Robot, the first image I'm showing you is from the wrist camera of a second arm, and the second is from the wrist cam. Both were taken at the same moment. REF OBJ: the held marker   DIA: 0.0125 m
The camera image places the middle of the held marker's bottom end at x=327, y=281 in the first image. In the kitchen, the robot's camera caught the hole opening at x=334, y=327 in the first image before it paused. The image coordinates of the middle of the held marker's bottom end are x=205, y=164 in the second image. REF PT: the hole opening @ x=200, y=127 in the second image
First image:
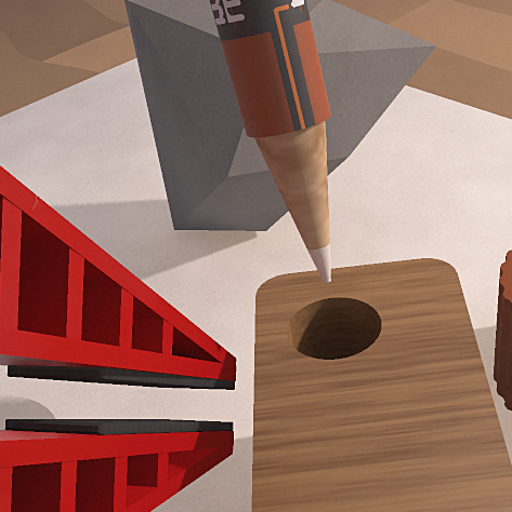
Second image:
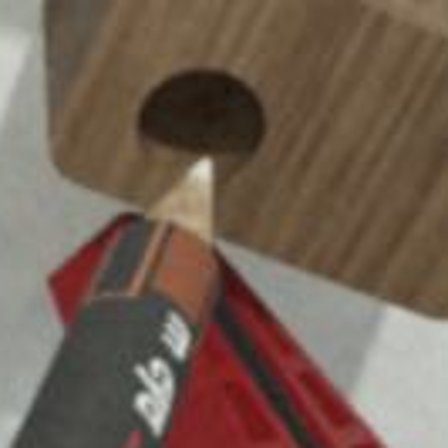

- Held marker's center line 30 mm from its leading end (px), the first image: x=278, y=83
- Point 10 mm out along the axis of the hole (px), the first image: x=327, y=279
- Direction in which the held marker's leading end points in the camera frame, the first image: [0.20, 0.84, 0.50]
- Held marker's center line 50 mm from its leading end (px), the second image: x=102, y=414
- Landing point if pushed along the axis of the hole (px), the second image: x=197, y=127
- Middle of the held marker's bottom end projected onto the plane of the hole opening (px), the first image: x=333, y=325
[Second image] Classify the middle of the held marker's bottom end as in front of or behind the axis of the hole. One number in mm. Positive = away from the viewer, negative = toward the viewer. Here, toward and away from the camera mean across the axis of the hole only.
0
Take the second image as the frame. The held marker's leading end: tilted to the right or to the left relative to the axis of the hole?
Right
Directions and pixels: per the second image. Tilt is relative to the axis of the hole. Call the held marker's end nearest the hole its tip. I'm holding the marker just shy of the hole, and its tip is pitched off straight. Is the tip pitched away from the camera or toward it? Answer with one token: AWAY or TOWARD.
AWAY
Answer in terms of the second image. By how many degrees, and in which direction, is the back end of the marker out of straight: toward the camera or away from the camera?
5°, toward the camera
